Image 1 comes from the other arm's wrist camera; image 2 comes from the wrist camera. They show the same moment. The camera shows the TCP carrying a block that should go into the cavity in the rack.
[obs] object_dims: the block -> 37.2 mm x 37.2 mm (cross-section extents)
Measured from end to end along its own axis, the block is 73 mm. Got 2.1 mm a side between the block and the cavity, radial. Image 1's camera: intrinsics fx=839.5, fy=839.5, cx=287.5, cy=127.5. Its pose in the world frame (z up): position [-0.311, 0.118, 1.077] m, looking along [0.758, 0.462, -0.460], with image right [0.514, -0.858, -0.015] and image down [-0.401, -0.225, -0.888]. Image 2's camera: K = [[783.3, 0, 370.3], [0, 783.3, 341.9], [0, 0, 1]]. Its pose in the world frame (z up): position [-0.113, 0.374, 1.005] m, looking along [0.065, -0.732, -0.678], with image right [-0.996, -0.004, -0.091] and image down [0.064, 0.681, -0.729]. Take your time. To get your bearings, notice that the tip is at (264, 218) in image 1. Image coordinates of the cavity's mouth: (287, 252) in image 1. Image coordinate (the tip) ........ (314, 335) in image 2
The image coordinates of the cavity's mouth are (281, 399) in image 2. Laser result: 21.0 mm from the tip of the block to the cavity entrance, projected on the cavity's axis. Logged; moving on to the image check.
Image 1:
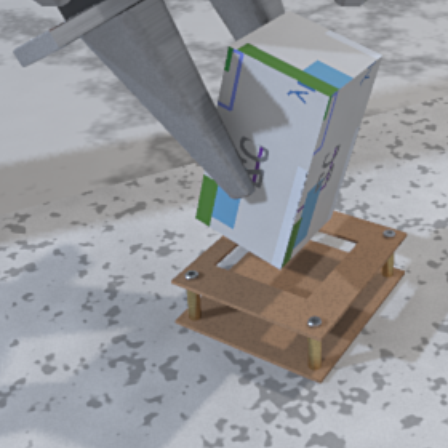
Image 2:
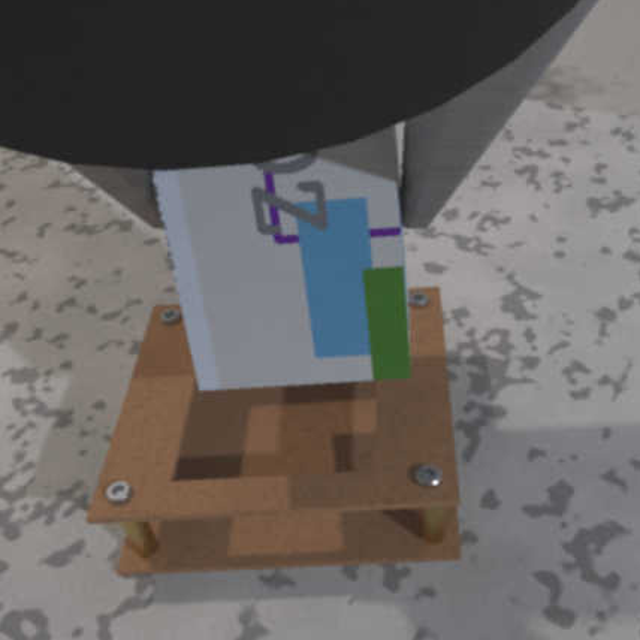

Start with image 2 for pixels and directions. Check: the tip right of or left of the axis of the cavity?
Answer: Right

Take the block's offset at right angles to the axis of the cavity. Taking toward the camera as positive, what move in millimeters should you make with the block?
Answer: -5 mm

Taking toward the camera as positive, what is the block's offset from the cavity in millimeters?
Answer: 5 mm

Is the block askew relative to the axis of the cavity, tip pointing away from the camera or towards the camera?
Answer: Towards

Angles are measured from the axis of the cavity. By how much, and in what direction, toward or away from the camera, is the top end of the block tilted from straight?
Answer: 15° away from the camera

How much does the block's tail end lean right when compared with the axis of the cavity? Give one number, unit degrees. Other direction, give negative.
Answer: 3
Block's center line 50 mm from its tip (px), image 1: (293, 108)
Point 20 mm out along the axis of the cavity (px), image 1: (286, 209)
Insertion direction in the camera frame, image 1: [0.01, 0.89, 0.46]
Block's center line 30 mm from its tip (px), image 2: (293, 185)
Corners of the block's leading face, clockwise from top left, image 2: (237, 301), (407, 289), (411, 378), (199, 390)
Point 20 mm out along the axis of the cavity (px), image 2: (264, 331)
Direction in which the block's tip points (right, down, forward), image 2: [0.09, 0.88, 0.47]
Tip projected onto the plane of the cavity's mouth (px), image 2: (327, 407)
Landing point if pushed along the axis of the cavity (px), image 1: (266, 264)
